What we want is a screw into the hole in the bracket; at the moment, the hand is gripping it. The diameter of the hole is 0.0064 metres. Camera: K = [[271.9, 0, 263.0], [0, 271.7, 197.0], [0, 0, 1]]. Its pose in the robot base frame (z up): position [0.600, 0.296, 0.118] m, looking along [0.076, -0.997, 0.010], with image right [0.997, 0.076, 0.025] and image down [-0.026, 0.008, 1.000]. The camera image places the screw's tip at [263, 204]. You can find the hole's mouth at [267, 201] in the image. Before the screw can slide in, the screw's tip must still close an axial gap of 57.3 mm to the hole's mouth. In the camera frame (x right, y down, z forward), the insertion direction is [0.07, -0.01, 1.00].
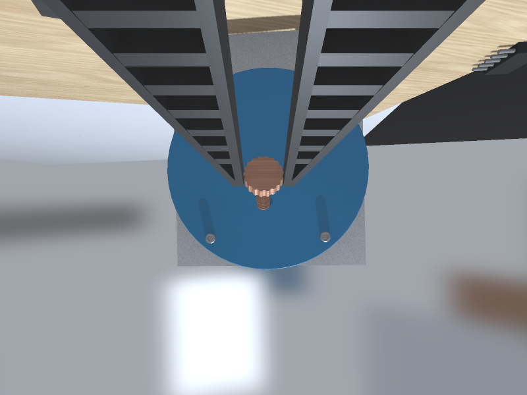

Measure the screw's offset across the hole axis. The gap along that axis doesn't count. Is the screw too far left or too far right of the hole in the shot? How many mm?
Right, 1.4 mm
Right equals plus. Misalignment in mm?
1.4 mm
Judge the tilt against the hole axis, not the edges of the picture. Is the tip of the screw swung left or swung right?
It's swung left.
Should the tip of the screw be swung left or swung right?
It should be swung right.
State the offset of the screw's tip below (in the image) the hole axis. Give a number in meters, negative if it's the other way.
-0.0002
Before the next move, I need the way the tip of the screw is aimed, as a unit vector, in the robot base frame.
[0.06, -0.90, 0.43]
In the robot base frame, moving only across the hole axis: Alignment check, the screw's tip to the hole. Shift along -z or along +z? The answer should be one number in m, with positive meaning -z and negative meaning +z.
-0.0002
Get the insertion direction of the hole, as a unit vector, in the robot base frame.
[0.15, -0.99, 0.00]
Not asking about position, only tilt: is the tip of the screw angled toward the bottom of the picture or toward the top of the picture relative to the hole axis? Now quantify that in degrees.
26 deg down
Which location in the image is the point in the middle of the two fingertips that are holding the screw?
[263, 180]
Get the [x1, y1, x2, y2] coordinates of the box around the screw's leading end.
[257, 198, 269, 210]
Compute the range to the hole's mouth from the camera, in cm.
17.9 cm
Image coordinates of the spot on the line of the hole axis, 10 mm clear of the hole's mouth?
[266, 201]
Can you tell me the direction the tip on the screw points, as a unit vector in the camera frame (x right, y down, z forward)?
[0.00, 0.42, 0.91]
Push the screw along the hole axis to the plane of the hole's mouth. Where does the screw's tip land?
[269, 200]
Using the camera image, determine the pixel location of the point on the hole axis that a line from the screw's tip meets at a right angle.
[260, 204]
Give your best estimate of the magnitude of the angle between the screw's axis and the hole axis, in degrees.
26
